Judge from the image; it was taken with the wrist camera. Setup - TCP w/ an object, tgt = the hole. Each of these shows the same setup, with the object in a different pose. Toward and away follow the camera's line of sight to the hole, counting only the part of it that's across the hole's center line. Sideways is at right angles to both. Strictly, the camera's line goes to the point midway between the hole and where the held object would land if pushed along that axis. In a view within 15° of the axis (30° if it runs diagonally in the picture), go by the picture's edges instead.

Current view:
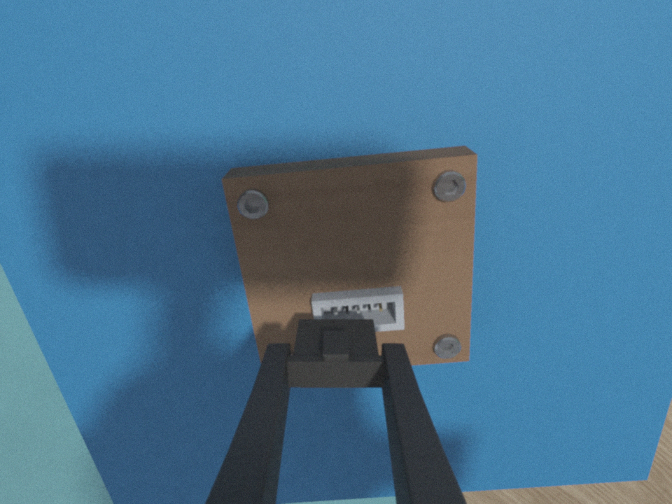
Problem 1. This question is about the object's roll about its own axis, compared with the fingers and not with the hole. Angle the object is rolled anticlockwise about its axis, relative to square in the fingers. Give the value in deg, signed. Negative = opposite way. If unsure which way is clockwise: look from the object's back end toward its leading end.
0.0
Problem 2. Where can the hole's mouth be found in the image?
(358, 315)
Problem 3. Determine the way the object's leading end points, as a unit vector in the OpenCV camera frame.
[0.00, -0.36, 0.93]

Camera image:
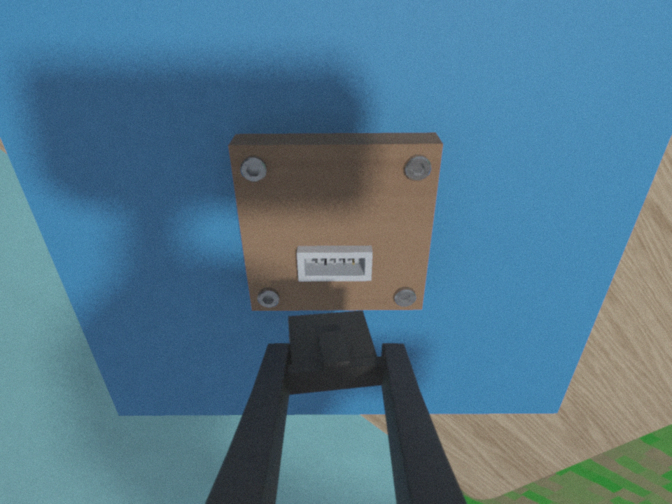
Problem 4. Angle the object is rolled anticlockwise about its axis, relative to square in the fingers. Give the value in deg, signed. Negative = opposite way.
-1.4
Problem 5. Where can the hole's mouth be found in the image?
(334, 267)
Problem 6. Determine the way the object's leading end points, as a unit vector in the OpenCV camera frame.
[-0.15, -0.53, 0.84]

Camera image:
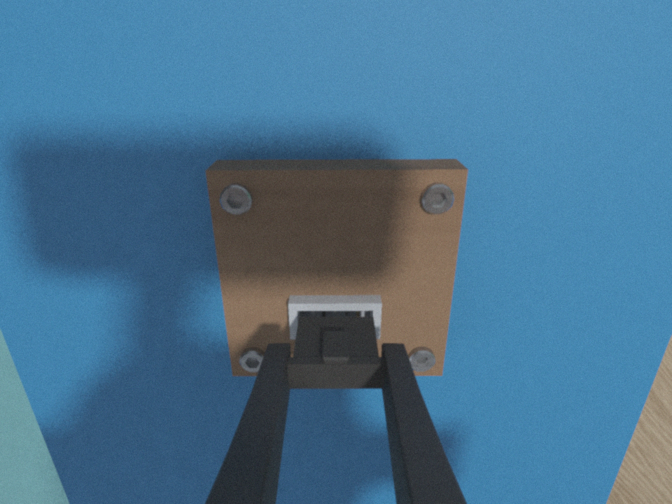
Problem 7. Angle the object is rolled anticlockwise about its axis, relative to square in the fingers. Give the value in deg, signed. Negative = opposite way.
+0.2
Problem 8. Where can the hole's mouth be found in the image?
(335, 321)
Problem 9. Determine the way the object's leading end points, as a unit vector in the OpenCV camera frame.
[0.00, -0.42, 0.91]

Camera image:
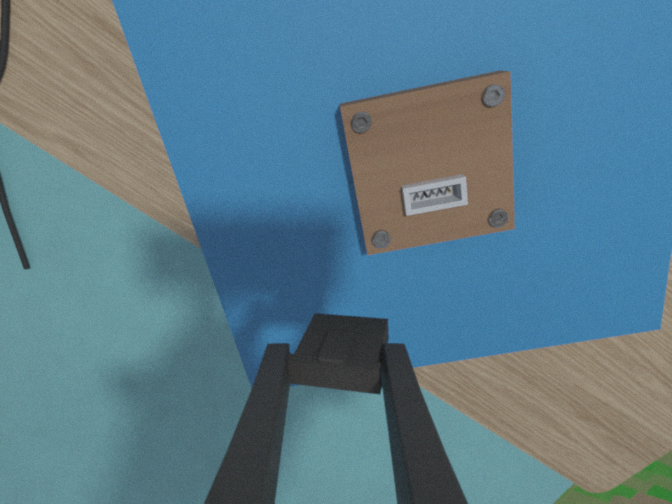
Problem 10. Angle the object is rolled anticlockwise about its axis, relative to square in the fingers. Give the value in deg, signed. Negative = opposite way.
+5.4
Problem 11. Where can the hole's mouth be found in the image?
(435, 196)
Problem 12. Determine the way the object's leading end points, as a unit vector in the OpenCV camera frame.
[0.25, -0.46, 0.85]

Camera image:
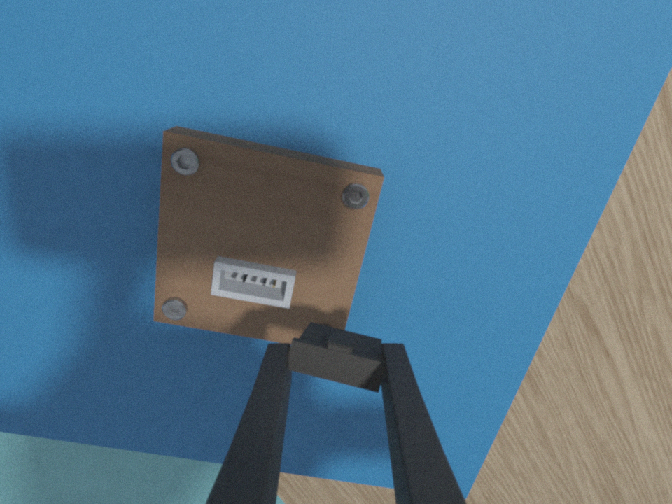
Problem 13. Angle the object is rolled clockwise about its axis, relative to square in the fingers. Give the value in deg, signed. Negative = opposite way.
+12.2
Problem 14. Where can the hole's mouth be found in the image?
(252, 285)
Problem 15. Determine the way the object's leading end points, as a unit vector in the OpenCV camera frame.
[0.11, -0.08, 0.99]
